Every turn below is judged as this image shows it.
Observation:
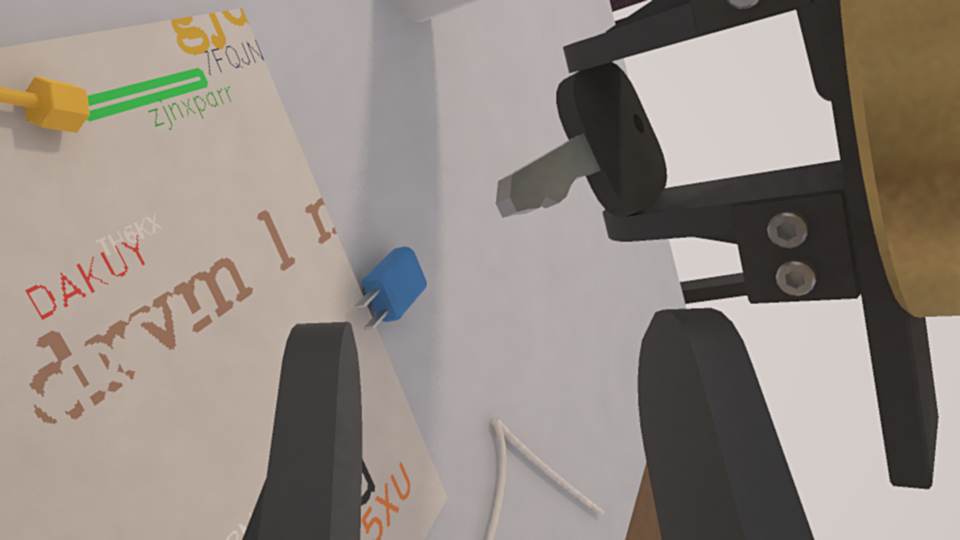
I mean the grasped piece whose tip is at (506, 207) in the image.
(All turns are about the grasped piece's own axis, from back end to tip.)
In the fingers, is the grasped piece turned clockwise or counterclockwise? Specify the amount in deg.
11° counterclockwise
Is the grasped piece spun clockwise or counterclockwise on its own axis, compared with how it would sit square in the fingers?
Counterclockwise
